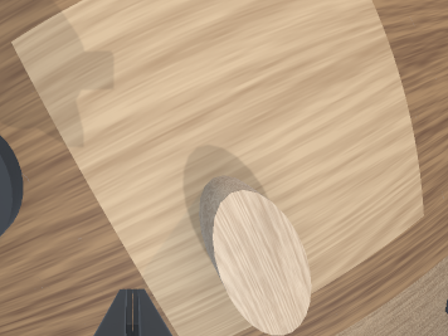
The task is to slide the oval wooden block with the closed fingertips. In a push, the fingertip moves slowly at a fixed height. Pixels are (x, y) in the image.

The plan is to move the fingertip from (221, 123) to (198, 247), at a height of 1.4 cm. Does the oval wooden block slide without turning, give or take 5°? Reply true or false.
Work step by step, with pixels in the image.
In the image, it goes mostly down.
The center of mass is at (257, 260). Projected to the push's height, it's at (254, 256).
The push's line passes left of the center of mass.
Pushing down, left of the center of mass, turns it counterclockwise.
Answer: false
